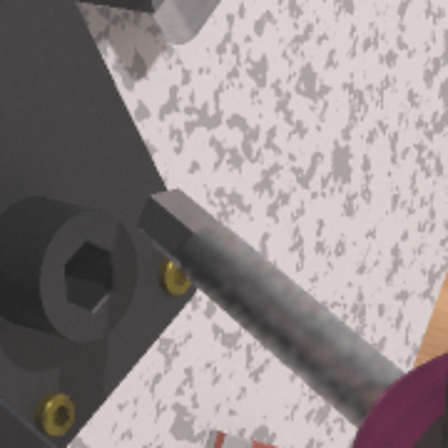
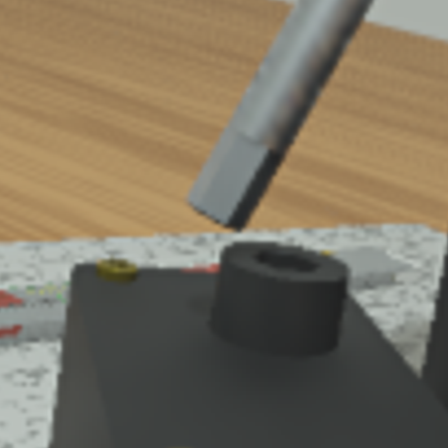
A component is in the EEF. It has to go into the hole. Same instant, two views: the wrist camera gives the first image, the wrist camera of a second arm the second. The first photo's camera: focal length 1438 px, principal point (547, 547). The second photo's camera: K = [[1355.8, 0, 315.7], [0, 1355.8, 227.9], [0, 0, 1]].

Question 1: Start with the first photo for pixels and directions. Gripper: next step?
Tilt the component's tail end 18° up in the image and 12° away from the camera, pivoting on its leading end. Roll it 20° counterclockwise, as seen from its tail end. Shift the component 8.9 mm down in the image and 4.5 mm toward the camera. Then guide it straight in.
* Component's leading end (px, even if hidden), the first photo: (163, 215)
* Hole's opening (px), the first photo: (90, 277)
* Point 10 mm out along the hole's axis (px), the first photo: (156, 294)
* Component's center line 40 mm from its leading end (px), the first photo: (366, 388)
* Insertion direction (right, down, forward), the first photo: [-0.87, -0.27, 0.41]
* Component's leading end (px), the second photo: (212, 218)
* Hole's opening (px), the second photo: (286, 260)
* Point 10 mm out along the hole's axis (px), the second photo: (300, 177)
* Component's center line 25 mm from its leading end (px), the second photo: (323, 21)
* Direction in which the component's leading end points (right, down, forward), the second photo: [-0.49, 0.87, 0.08]
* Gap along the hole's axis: 4.7 mm
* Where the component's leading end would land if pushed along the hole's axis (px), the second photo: (206, 258)
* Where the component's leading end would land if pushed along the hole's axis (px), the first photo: (133, 208)
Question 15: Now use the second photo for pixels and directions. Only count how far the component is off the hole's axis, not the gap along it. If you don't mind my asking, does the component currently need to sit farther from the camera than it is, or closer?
farther
